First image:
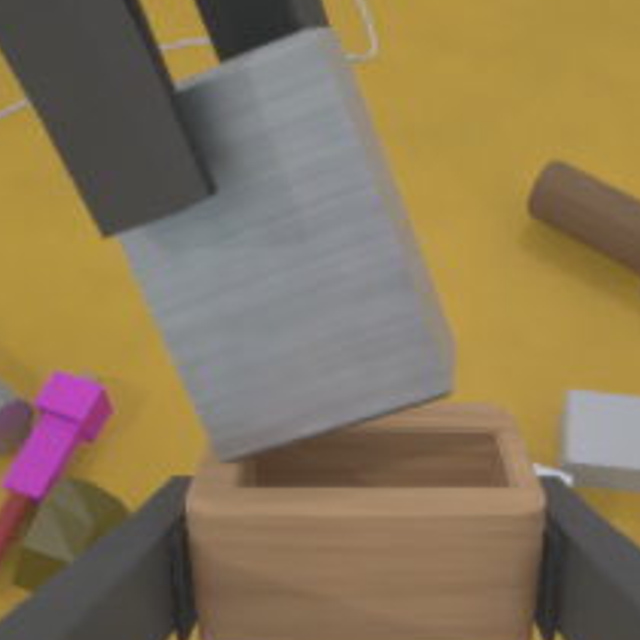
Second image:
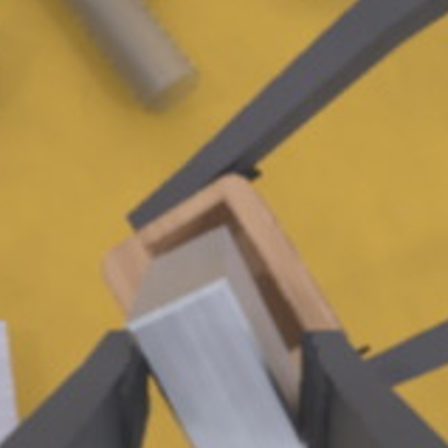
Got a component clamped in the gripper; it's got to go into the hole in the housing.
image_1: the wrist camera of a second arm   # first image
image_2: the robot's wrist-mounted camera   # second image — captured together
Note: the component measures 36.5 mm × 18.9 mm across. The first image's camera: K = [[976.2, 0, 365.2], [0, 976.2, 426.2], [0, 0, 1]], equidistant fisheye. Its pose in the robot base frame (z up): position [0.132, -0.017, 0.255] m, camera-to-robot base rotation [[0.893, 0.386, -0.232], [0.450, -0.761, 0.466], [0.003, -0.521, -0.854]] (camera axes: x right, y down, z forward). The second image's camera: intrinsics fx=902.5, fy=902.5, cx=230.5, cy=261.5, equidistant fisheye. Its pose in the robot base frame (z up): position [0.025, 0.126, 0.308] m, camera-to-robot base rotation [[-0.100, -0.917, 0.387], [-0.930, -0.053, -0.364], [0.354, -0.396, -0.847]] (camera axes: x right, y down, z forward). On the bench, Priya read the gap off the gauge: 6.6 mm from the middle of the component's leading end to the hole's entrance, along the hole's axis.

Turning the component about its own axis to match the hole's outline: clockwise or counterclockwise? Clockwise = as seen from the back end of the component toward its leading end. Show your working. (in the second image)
Across its leading end, its midline runs from [190, 328] to [255, 297]
Matched to the hole, that would run from [192, 332] to [253, 294]
So it's rolled about 7° clockwise
Answer: Counterclockwise

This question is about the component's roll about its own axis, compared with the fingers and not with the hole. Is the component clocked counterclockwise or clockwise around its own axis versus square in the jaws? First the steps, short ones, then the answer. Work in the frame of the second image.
Across its leading end, its midline runs from [190, 328] to [255, 297]
Square in the fingers, that would run from [186, 313] to [259, 313]
So it's rolled about 26° counterclockwise
Answer: Counterclockwise

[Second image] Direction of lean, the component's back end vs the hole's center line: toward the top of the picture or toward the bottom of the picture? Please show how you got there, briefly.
Leading end at [223, 313]
50 mm back along its center line: [222, 388]
If it were straight, that would be at [167, 301]
The difference has a component of 87.5 px toward the bottom of the picture
At about 5.77 px/mm, that's 87.5 / 5.77 = 15.2 mm
Its back end leans asin(15.2 / 50) = 18° that way, so its leading end points toward the top of the picture
Answer: Down

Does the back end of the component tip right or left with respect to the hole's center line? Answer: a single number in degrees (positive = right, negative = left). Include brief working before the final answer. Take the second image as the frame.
Leading end at [223, 313]
50 mm back along its center line: [222, 388]
If it were straight, that would be at [167, 301]
The difference has a component of 51.5 px right
At about 5.63 px/mm, that's 51.5 / 5.63 = 9.1 mm
Its back end leans asin(9.1 / 50) = 10° that way, so its leading end points left
Answer: 10

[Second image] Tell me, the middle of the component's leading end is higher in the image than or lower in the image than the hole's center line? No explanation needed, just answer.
Lower
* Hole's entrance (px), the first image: [374, 455]
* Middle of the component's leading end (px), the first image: [343, 409]
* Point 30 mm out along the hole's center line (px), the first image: [375, 261]
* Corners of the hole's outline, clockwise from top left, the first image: [253, 428], [494, 428], [512, 485], [237, 485]
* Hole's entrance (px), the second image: [226, 292]
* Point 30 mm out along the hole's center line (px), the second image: [198, 282]
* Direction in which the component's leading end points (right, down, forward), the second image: [-0.01, -0.21, 0.98]
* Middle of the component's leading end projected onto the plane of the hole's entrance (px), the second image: [228, 314]
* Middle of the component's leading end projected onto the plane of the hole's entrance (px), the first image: [344, 449]

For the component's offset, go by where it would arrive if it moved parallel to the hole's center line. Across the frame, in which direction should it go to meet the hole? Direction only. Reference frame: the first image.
right

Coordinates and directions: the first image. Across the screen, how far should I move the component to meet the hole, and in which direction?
4.7 mm to the right
